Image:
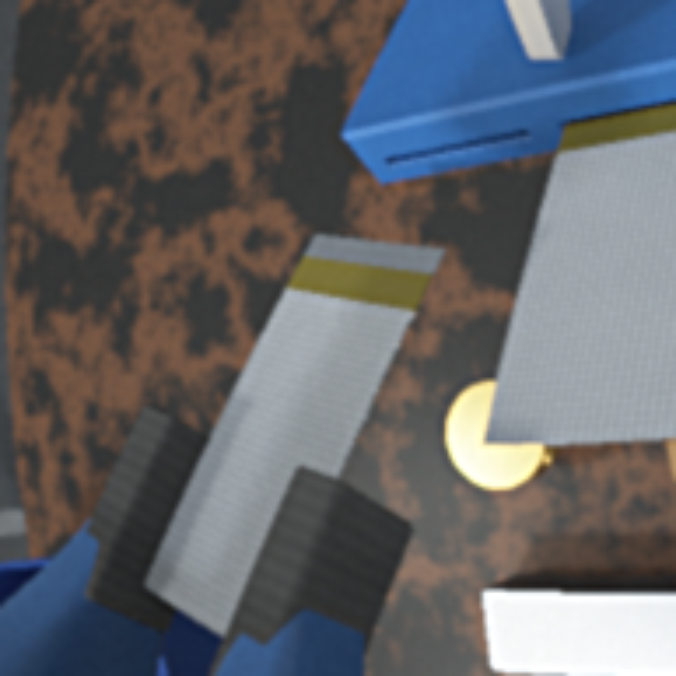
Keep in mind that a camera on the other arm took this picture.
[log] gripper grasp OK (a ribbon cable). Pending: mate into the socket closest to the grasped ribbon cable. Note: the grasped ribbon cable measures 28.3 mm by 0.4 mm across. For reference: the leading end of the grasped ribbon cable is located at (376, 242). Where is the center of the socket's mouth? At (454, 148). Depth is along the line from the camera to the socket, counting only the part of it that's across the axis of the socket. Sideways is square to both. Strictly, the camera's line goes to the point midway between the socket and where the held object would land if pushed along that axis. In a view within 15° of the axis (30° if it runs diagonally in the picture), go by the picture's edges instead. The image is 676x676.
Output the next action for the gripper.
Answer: Tilt the ribbon cable's rear end 7 degrees right and 12 degrees towards the camera, pivoting on its leading end. Move the ribbon cable 6.3 mm right and 6.3 mm away from the camera. Then slide it straight in.
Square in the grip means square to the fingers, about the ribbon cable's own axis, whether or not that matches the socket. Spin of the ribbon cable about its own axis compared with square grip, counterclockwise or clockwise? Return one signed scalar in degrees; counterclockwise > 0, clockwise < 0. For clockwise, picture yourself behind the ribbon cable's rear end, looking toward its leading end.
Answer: 0
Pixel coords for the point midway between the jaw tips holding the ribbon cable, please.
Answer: (266, 462)
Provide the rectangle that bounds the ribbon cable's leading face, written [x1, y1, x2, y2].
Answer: [319, 234, 441, 250]
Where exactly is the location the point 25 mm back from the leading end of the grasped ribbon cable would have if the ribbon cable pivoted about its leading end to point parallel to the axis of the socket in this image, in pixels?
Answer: (322, 390)
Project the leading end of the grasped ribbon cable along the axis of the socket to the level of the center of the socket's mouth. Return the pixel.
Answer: (429, 111)
